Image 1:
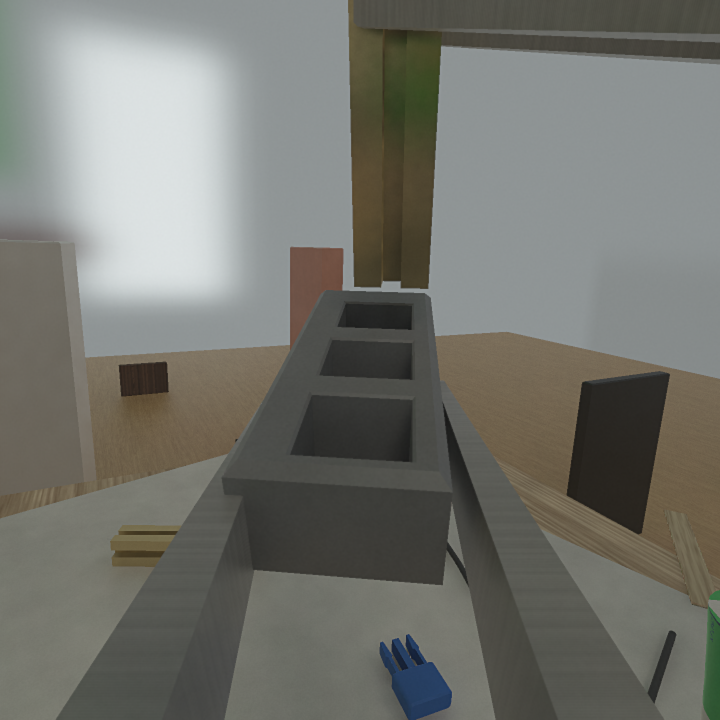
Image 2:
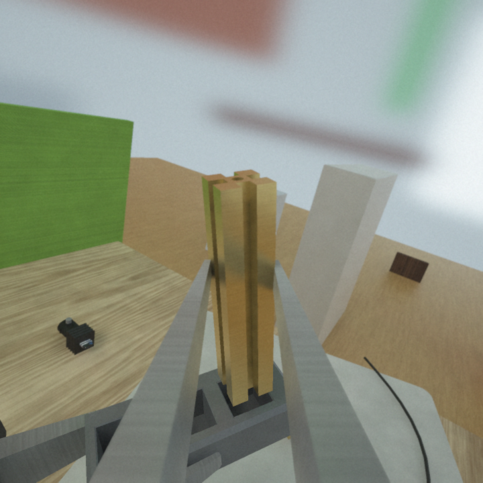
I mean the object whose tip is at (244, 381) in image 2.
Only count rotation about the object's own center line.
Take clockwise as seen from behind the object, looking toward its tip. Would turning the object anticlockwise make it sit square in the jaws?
No
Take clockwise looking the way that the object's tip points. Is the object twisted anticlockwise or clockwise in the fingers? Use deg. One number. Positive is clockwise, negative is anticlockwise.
-24
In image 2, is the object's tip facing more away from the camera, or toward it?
Away
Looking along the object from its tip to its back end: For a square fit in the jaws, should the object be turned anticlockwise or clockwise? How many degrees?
Anticlockwise, 24 degrees
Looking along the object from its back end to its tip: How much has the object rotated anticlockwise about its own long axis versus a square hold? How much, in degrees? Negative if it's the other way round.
+24
